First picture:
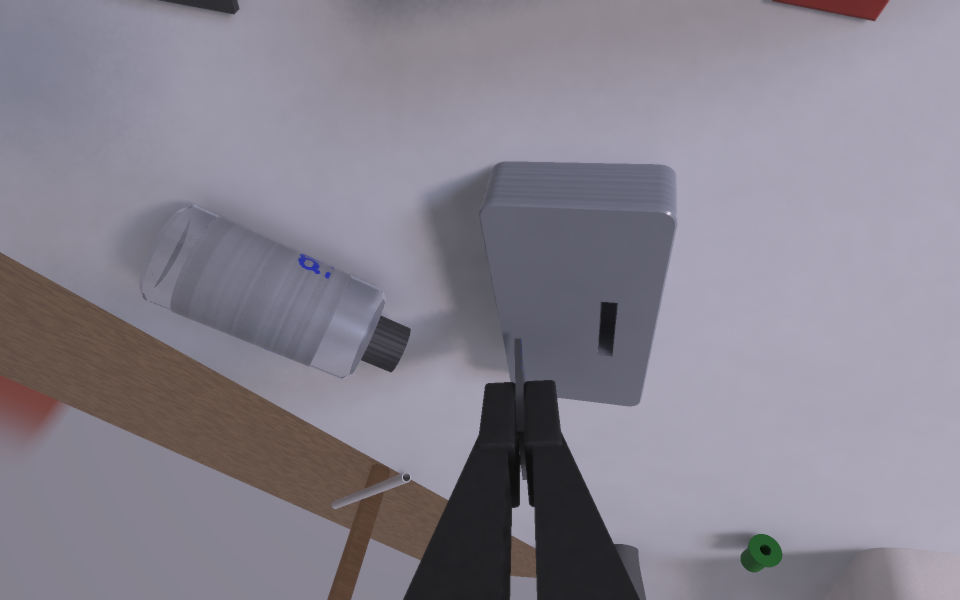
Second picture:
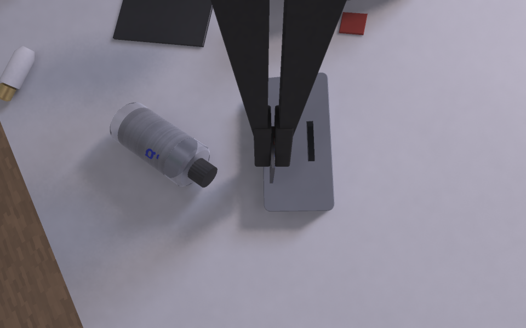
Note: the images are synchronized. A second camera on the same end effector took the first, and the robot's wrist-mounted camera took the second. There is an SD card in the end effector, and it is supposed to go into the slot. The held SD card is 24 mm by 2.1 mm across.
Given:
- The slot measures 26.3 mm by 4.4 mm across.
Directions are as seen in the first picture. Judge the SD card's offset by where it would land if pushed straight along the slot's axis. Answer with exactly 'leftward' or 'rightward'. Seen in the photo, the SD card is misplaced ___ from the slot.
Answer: leftward
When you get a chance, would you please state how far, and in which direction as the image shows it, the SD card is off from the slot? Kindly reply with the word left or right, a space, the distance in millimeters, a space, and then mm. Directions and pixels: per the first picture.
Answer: left 23 mm
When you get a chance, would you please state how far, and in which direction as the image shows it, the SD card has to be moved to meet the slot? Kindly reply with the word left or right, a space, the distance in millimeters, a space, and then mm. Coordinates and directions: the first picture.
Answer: right 23 mm
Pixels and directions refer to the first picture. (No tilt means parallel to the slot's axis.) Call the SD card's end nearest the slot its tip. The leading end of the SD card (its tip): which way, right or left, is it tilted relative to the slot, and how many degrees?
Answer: Left, 10.4°
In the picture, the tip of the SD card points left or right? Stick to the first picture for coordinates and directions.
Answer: left
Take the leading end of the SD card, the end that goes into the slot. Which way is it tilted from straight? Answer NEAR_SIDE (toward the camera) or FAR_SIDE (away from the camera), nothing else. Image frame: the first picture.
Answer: FAR_SIDE
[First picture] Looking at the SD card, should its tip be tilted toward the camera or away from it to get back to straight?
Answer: toward
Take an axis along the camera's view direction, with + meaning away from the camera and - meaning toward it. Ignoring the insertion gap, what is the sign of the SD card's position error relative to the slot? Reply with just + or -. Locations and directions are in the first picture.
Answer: +
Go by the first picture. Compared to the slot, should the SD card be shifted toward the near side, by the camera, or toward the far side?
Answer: Toward the near side, 17 mm.
